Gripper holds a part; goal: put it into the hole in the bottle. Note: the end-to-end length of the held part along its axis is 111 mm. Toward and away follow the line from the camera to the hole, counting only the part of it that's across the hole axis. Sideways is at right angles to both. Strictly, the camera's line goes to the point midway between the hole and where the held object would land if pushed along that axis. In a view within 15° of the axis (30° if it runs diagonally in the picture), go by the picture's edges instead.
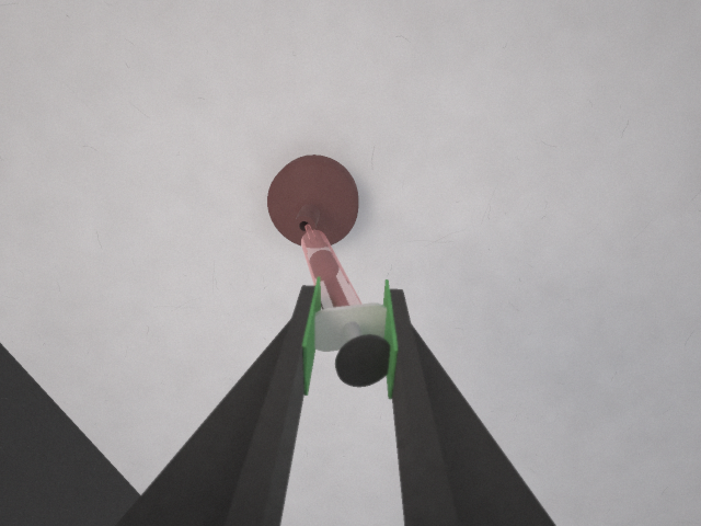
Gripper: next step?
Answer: Swing the part's tail end 13° left and 8° away from the camera, pivoting on its leading end. Shift the part 1.7 mm left and 2.7 mm away from the camera. Then slide it straight in.
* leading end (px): (307, 226)
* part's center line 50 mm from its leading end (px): (323, 264)
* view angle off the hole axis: 22°
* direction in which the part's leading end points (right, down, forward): [-0.24, -0.39, 0.89]
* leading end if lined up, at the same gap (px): (302, 230)
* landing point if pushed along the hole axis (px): (309, 223)
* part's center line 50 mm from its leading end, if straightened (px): (290, 270)
